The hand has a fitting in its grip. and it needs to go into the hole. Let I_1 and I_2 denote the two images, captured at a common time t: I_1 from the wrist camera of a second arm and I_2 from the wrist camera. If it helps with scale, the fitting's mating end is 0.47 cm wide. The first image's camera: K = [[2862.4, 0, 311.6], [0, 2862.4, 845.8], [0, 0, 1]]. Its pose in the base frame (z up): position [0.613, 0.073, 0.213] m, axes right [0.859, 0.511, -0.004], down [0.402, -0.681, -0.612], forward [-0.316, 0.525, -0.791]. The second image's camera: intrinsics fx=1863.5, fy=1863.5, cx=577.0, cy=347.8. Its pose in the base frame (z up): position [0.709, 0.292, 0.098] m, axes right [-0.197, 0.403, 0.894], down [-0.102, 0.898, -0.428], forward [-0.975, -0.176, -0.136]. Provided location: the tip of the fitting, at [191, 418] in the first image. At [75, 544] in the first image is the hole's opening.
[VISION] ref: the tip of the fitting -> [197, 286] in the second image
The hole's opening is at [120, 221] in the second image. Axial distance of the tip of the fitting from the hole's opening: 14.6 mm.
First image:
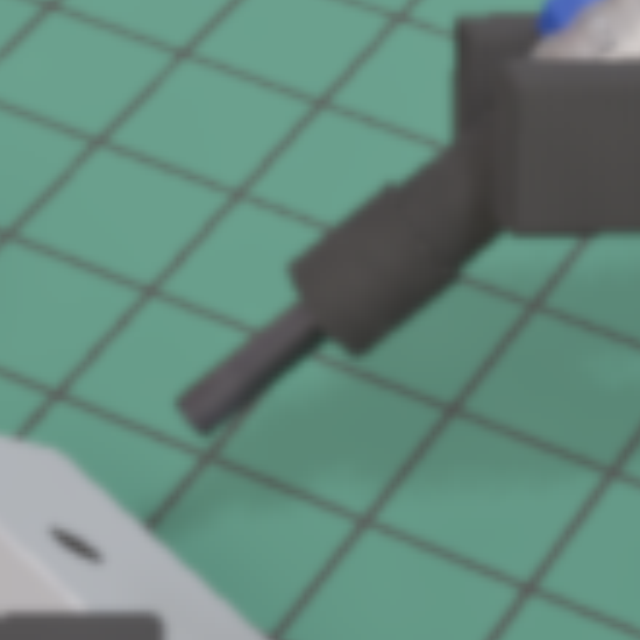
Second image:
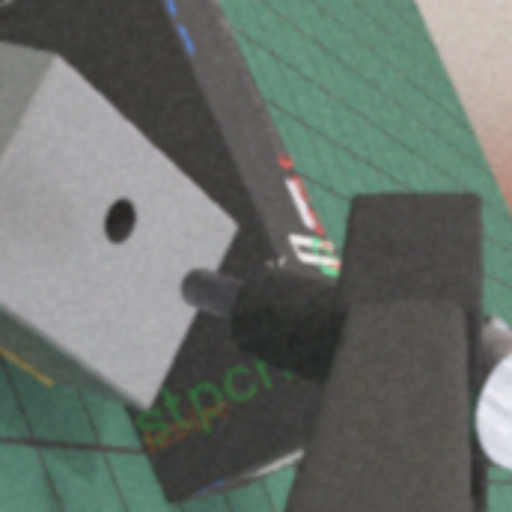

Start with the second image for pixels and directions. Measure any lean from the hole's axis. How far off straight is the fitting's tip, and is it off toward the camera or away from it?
20°, away from the camera
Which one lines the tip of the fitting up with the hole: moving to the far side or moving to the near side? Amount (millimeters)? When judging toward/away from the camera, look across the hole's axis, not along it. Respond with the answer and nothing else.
Far side, 1 mm
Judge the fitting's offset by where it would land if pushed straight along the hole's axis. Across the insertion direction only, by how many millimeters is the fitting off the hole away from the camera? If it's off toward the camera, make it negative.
-1 mm
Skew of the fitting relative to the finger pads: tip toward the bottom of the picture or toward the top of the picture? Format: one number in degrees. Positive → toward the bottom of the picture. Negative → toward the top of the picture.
+9
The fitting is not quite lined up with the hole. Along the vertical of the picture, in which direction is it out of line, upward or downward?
Downward
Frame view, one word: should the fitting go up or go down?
up
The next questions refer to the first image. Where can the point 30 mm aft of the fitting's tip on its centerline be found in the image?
[449, 211]
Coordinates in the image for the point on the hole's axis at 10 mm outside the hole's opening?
[131, 452]
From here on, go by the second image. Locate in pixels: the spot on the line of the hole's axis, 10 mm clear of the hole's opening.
[185, 238]
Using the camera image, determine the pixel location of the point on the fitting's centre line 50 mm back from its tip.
[464, 384]
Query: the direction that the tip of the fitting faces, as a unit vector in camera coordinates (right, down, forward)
[-0.67, -0.21, 0.71]
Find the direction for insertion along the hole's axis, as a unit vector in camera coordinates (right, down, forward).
[-0.87, -0.24, 0.43]
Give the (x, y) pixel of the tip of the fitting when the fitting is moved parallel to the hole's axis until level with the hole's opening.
[102, 259]
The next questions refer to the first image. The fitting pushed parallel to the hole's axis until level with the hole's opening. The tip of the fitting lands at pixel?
[110, 551]
